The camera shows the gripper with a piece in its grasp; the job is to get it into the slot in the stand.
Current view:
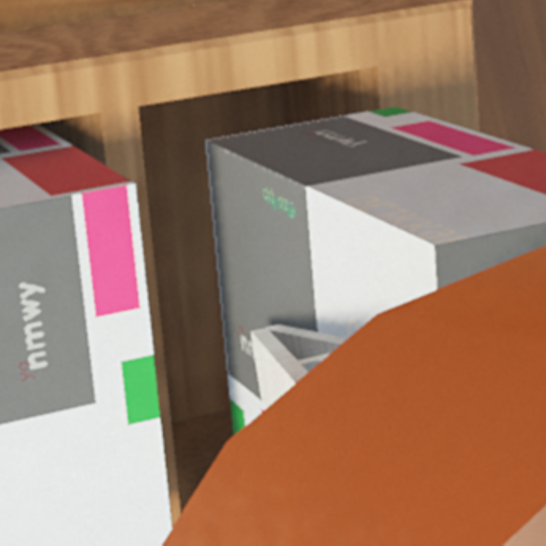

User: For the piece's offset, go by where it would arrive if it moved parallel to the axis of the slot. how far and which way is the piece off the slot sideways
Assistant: 1.6 mm right

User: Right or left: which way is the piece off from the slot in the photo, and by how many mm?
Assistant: Right, 1.6 mm

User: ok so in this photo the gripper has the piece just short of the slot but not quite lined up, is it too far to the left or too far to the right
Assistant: too far to the right
